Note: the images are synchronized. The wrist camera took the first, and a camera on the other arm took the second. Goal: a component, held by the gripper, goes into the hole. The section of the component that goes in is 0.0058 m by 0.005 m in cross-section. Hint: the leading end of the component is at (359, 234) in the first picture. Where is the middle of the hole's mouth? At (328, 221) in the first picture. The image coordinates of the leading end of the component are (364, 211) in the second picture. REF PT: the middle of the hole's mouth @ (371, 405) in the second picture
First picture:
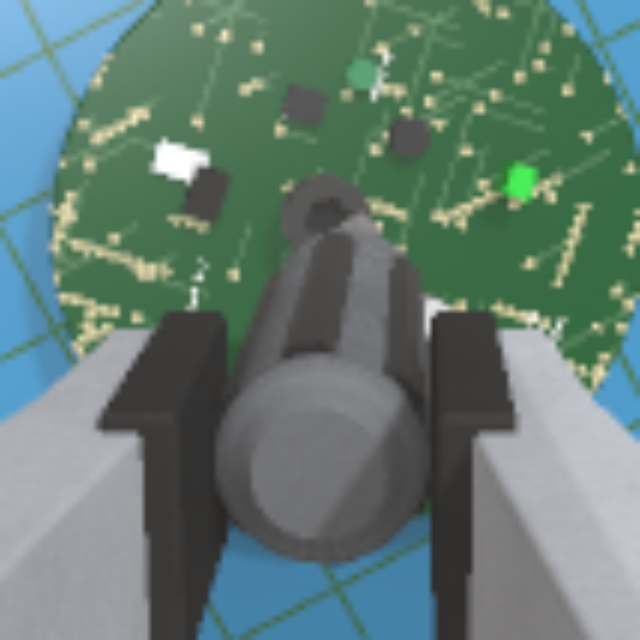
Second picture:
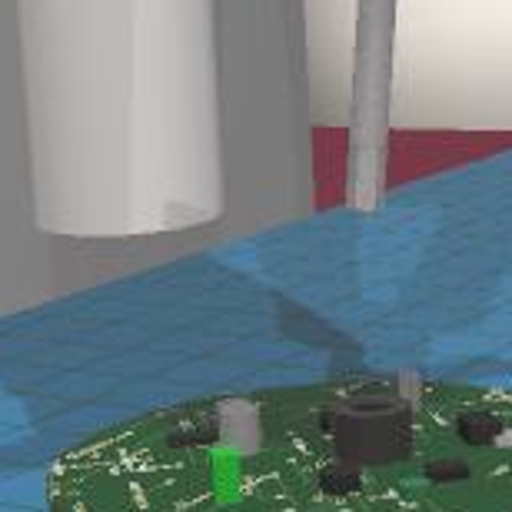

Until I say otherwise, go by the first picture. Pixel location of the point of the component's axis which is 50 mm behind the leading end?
(346, 314)
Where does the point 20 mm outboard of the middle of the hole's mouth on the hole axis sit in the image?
(345, 235)
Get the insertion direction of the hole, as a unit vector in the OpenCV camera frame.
[-0.16, -0.10, 0.98]
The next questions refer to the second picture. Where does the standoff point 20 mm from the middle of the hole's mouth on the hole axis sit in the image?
(365, 280)
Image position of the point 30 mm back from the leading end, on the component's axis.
(376, 9)
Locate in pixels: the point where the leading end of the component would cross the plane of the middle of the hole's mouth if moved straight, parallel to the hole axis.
(372, 407)
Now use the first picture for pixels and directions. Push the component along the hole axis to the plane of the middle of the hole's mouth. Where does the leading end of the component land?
(331, 212)
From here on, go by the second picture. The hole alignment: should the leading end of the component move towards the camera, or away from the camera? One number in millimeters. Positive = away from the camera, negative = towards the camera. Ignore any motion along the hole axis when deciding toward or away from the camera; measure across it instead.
+1
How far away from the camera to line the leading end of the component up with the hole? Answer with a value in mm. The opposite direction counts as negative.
+1
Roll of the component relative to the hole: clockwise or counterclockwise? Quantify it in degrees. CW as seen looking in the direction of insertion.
Hard to tell from this view: probably between 11° clockwise and 25° counterclockwise. A closer look or another angle would help.
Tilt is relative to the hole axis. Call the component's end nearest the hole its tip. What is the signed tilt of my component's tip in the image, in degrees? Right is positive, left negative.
-6°
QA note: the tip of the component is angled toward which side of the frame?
Left
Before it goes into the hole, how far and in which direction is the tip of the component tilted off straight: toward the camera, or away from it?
8° toward the camera
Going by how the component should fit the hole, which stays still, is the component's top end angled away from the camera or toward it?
The top end is angled 8 degrees away from the camera.
